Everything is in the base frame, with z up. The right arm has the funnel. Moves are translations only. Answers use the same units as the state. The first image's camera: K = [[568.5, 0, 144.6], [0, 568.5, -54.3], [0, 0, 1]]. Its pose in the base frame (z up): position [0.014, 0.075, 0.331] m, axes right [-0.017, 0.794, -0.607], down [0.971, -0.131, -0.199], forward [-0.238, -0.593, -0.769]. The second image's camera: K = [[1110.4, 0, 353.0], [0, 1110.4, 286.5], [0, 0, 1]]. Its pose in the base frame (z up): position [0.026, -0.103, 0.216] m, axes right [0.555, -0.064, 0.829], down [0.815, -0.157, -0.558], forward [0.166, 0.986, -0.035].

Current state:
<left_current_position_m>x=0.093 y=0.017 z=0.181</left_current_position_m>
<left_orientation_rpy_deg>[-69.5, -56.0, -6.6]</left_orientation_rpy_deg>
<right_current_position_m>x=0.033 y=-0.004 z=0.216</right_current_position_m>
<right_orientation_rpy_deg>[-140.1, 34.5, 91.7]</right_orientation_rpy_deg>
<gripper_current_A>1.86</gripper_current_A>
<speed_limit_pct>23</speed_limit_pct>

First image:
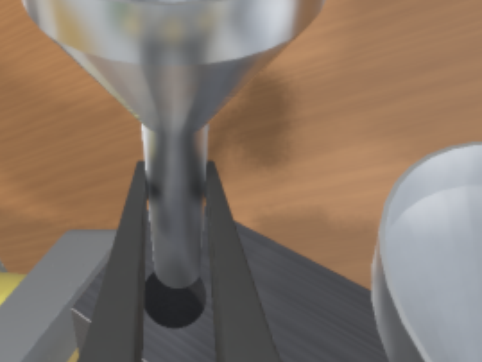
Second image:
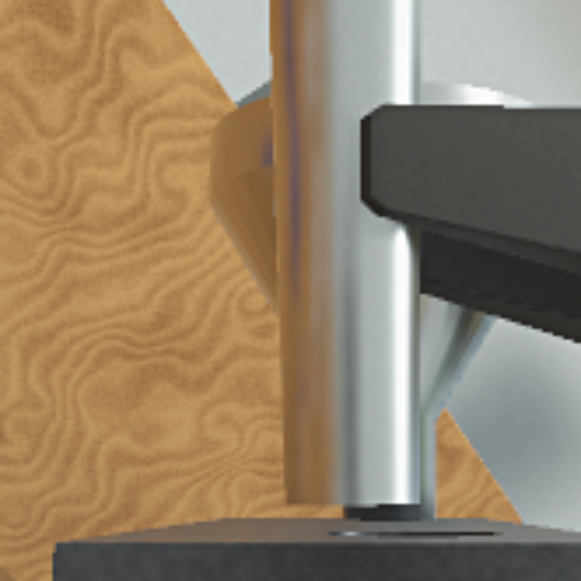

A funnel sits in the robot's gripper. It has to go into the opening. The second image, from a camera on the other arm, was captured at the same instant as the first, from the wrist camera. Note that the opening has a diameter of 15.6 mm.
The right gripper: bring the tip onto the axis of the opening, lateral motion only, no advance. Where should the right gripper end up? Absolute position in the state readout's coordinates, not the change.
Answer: x=0.037 y=-0.002 z=0.220

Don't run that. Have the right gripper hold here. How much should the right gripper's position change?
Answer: x=0.000 y=0.000 z=0.000
